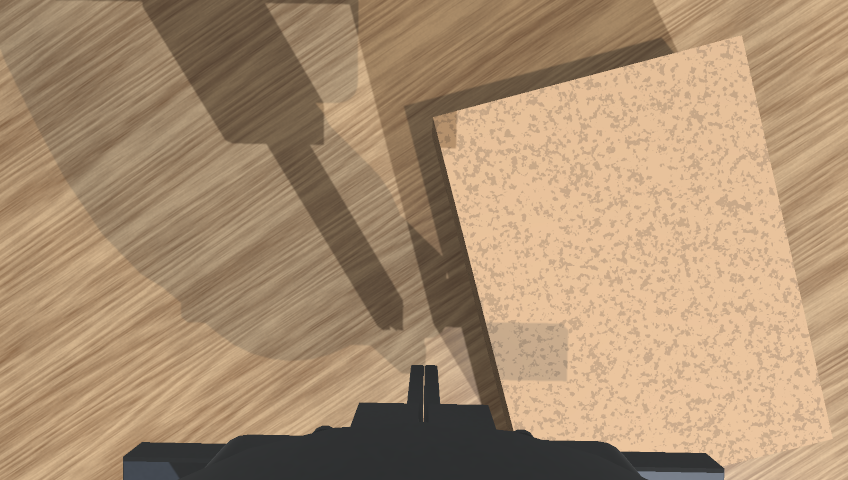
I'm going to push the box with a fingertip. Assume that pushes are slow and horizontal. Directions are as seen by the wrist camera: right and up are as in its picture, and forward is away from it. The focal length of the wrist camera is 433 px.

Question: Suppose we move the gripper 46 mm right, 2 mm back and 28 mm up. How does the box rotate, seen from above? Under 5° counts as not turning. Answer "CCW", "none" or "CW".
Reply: none

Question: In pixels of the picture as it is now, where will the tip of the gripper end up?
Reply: [575, 287]
